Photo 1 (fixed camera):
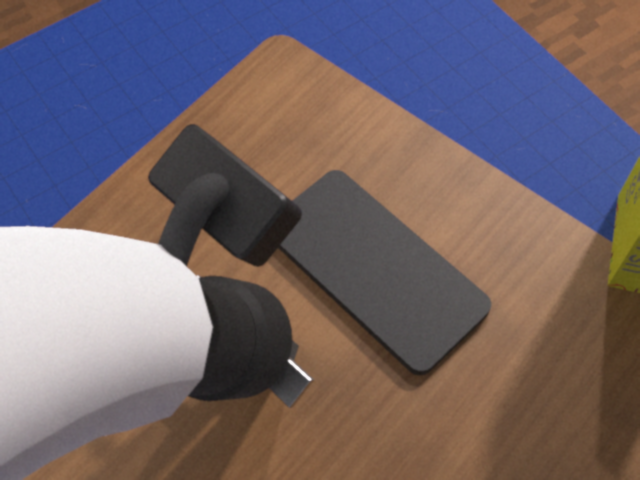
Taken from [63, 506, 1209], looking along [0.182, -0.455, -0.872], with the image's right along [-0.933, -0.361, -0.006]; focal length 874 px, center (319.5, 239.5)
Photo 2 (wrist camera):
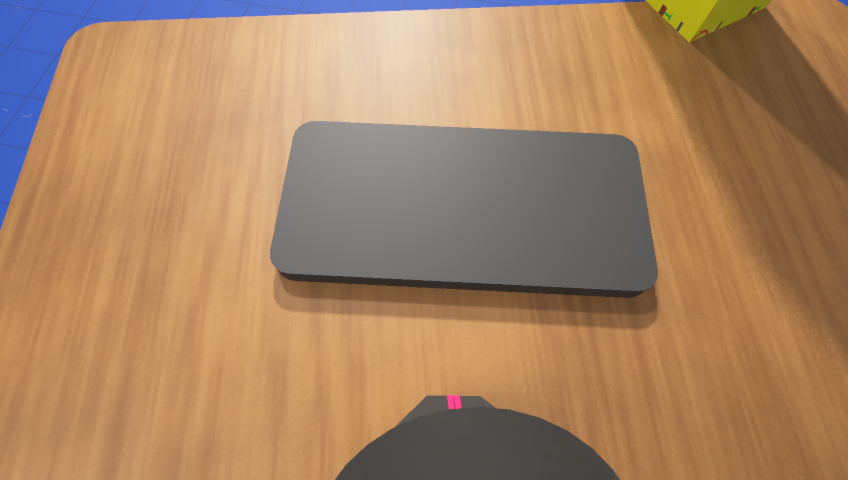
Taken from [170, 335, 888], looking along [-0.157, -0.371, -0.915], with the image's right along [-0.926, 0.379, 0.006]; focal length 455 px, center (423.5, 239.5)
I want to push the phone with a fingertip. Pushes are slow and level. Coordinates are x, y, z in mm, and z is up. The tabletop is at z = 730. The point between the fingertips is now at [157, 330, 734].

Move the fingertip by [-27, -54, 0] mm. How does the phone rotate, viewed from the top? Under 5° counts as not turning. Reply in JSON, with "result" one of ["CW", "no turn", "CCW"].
{"result": "no turn"}
